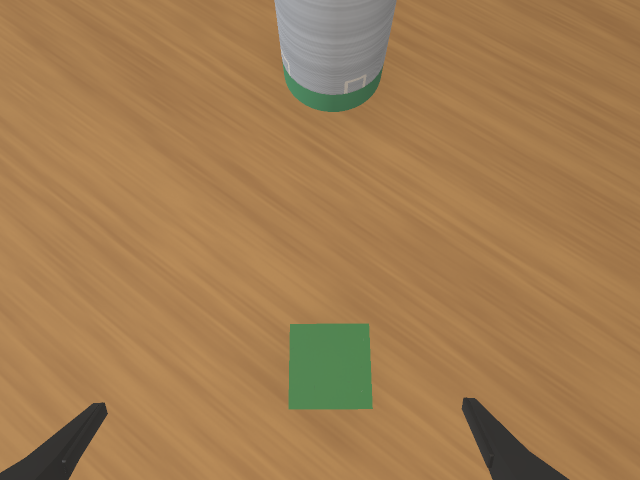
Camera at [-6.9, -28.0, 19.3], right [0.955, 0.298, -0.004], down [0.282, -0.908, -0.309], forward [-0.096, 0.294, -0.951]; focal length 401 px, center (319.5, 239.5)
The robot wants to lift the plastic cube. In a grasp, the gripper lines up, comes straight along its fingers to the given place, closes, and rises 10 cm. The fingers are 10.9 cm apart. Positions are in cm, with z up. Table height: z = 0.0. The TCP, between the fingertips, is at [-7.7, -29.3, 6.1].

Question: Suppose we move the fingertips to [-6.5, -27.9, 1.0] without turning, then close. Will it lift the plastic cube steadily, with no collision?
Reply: Yes

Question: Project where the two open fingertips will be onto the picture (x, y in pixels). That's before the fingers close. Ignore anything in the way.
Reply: [206, 372] and [457, 369]

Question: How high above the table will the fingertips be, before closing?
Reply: 1.0 cm

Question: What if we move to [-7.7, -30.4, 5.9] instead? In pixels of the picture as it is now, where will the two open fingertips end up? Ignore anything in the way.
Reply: [93, 445] and [454, 440]
